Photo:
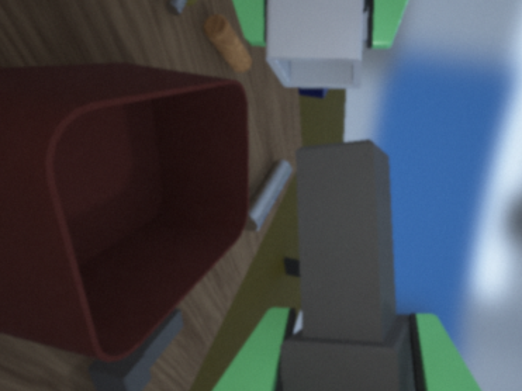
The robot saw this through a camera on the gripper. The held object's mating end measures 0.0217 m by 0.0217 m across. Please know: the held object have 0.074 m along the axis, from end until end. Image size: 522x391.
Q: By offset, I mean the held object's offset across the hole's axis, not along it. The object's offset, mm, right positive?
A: 9.1 mm
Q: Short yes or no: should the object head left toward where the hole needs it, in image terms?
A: Yes
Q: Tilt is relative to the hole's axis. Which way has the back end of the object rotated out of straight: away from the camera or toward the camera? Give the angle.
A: Toward the camera, 5°
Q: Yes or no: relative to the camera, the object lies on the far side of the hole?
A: No
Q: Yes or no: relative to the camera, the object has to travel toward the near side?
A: No
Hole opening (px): [318, 74]
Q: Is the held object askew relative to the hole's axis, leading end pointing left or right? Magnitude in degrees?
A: Left, 4 degrees
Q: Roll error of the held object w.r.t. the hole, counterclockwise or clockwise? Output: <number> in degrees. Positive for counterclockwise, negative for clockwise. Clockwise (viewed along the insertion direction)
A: 16
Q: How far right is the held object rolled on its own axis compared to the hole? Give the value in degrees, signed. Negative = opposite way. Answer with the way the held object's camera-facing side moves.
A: -16
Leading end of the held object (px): [345, 149]
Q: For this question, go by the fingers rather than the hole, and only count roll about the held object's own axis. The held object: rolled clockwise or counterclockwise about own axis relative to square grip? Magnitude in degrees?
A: Counterclockwise, 16 degrees
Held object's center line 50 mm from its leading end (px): [352, 322]
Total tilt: 6 degrees
